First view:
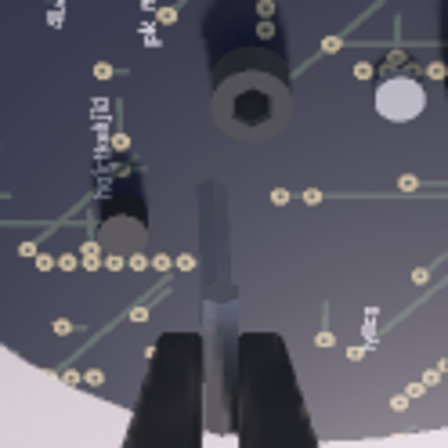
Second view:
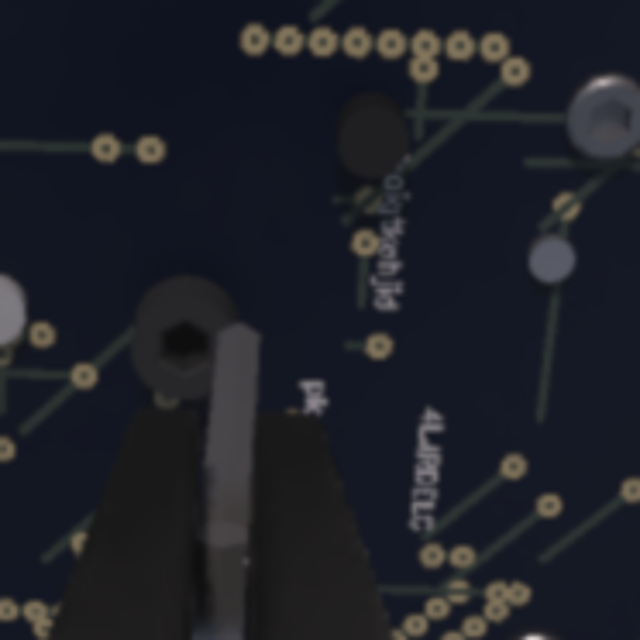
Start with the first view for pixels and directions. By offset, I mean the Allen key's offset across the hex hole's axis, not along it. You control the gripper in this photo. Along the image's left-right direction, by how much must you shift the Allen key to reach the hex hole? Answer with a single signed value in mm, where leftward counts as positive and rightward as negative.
-3.9 mm

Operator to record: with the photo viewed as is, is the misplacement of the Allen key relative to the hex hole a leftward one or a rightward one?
Leftward

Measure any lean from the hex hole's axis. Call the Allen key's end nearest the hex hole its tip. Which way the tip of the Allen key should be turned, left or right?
It should be turned to the right.

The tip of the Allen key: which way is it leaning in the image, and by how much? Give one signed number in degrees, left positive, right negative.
2°

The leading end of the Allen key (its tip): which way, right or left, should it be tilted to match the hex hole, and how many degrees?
Right, 2°

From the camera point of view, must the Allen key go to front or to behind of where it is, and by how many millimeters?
To front, 4.0 mm
